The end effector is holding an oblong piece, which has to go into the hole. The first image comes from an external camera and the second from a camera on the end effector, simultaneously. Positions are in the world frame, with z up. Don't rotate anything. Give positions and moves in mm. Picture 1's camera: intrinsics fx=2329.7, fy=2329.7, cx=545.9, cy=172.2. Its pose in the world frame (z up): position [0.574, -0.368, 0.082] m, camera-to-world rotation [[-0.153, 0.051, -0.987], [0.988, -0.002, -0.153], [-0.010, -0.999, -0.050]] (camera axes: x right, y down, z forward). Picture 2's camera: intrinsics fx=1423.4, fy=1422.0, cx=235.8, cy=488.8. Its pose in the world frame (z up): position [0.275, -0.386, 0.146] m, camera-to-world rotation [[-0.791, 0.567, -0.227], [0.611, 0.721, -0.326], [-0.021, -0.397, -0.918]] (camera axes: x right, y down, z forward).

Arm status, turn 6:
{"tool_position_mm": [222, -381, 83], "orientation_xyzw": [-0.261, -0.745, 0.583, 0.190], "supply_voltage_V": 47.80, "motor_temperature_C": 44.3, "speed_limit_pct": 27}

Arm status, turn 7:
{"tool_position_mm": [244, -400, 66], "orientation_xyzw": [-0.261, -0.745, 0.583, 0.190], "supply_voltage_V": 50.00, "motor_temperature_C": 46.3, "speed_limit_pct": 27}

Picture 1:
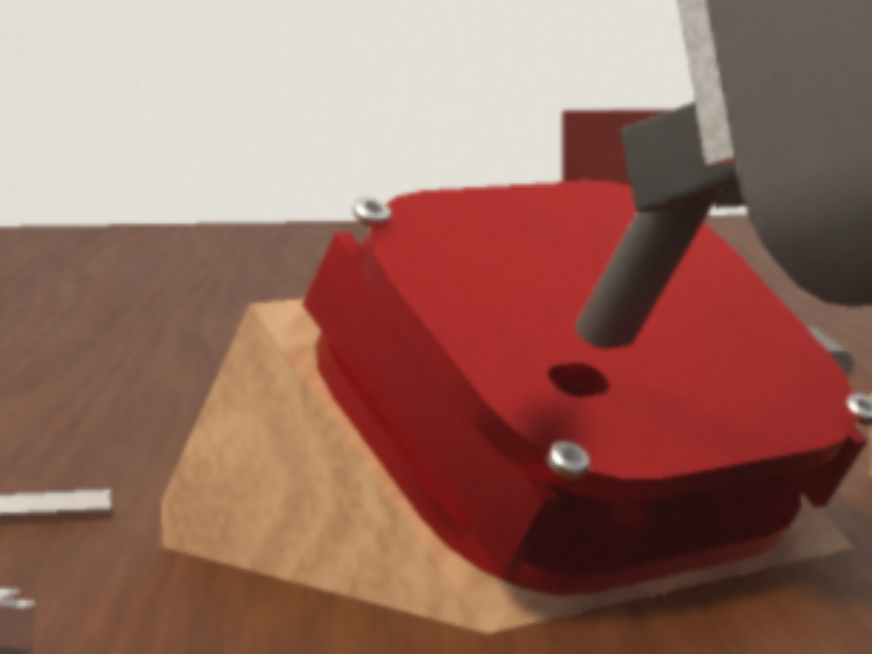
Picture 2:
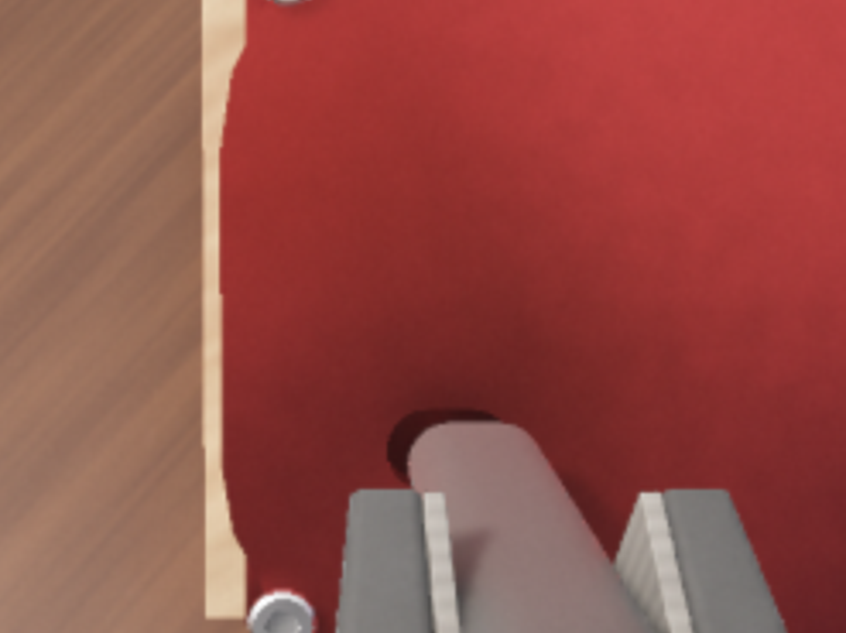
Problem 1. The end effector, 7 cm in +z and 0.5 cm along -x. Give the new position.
[239, -400, 136]
